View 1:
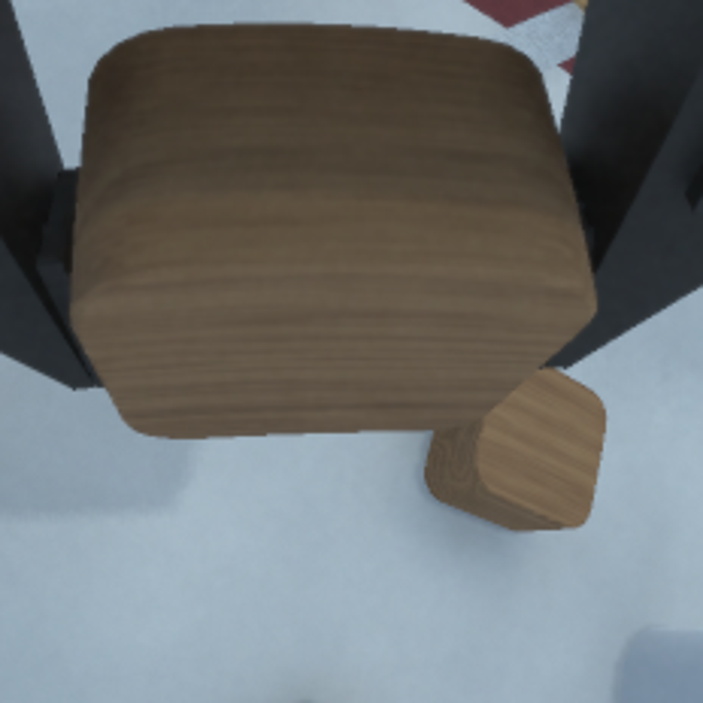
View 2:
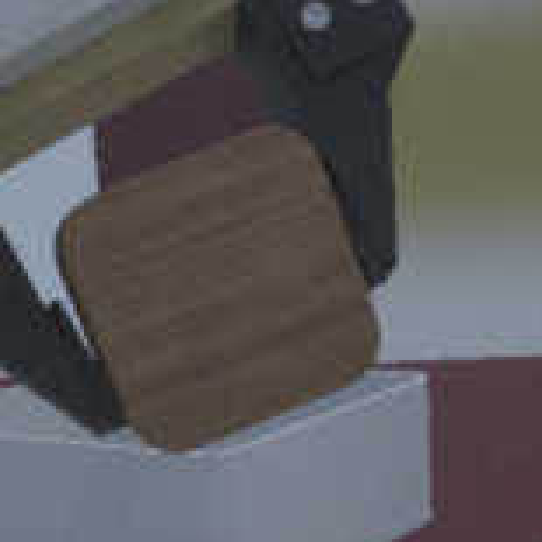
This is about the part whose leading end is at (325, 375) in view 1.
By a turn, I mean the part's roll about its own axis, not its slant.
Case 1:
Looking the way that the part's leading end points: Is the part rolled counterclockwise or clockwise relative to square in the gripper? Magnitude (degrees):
counterclockwise, 6°
